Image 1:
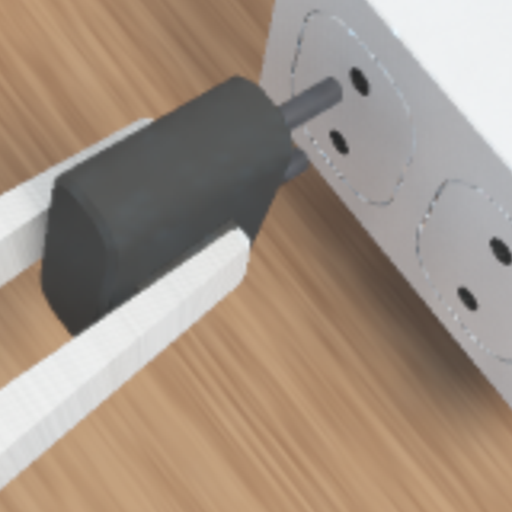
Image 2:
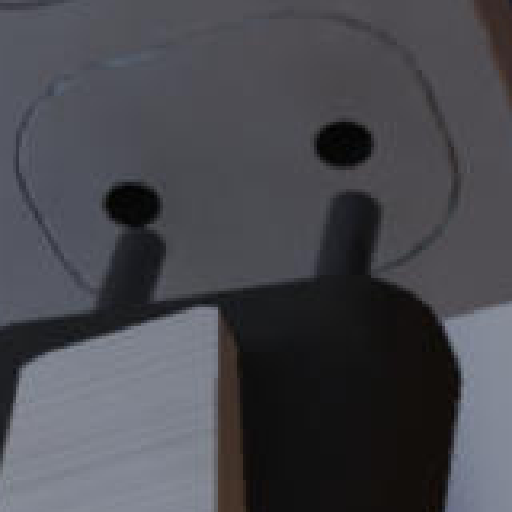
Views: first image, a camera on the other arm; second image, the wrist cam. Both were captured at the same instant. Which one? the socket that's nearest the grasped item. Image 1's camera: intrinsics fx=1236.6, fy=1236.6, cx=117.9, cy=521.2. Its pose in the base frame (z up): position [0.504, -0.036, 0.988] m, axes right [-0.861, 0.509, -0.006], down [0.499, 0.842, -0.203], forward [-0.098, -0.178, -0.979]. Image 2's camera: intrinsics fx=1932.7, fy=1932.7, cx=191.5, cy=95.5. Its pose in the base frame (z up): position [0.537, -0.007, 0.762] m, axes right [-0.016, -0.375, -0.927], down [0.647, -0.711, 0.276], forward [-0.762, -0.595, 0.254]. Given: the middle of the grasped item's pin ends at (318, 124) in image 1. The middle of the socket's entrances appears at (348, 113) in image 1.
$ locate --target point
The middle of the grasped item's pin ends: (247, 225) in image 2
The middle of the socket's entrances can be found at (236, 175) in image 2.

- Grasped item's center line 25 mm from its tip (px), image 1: (200, 194)
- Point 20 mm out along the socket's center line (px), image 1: (251, 179)
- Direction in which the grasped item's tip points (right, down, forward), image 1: [0.80, -0.53, 0.27]
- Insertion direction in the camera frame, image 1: [0.81, -0.57, 0.11]
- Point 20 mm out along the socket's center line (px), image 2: (228, 338)
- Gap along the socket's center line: 5 mm
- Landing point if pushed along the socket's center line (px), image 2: (248, 187)
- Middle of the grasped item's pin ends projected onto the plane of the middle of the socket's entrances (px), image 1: (342, 108)
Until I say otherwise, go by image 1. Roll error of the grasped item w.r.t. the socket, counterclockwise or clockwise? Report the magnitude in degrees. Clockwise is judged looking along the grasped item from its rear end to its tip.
0 degrees
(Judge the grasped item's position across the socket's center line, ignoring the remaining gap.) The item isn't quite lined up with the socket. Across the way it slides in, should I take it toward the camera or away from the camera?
toward
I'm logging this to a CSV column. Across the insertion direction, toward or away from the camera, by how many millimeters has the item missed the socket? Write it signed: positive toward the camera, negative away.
-1
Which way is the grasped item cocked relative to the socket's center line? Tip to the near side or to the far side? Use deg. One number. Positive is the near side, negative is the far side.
-9
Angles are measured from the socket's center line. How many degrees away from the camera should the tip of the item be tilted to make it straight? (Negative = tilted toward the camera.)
-9°
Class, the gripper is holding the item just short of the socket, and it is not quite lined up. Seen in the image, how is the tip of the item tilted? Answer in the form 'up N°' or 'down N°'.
down 3°
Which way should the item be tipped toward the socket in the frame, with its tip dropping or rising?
rising
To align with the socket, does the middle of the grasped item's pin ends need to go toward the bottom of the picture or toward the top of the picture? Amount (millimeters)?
1 mm down
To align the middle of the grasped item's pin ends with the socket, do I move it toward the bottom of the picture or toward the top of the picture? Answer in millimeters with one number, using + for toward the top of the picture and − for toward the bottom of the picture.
-1
